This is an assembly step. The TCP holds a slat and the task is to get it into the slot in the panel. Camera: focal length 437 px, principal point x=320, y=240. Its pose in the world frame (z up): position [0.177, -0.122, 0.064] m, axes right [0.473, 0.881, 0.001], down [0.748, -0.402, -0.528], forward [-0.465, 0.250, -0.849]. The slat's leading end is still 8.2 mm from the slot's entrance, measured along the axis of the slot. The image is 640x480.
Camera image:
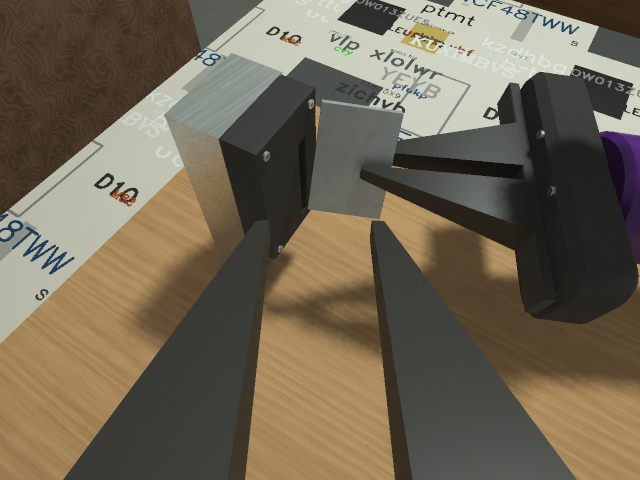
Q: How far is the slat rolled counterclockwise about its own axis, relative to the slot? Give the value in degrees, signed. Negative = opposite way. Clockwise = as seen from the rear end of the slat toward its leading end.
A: -28.3
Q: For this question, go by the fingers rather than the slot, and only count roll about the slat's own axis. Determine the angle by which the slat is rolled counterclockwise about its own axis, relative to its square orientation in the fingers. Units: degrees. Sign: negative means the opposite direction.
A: -29.3
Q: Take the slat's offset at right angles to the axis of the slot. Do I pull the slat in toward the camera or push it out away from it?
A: Push it out away from the camera, 20.2 mm.
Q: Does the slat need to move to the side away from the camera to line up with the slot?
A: Yes
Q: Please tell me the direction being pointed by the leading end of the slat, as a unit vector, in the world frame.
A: [-0.56, -0.82, 0.09]
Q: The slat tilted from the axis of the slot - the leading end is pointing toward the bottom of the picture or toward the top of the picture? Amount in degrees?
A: Down, 15.6°
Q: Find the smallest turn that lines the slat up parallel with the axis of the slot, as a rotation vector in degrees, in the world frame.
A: [3, -5, -24]
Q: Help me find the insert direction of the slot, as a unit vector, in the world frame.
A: [-0.85, -0.53, 0.00]
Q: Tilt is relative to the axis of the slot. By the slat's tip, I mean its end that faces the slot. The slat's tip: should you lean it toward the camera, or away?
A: away
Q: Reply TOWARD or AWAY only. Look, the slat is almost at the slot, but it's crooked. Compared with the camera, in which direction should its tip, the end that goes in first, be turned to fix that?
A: AWAY
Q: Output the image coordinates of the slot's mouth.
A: x=303, y=178
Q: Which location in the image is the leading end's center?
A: x=314, y=157
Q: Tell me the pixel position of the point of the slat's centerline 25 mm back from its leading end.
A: x=363, y=164
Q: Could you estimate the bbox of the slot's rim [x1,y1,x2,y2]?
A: [299, 138, 307, 212]
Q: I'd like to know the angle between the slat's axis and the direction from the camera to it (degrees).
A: 89.3°
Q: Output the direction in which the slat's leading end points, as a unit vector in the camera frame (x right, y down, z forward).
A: [-0.99, -0.14, -0.03]
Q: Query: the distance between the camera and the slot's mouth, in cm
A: 24.4 cm
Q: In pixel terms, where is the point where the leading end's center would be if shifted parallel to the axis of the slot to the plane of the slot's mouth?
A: x=300, y=151
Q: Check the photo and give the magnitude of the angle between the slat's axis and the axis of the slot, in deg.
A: 24.5°
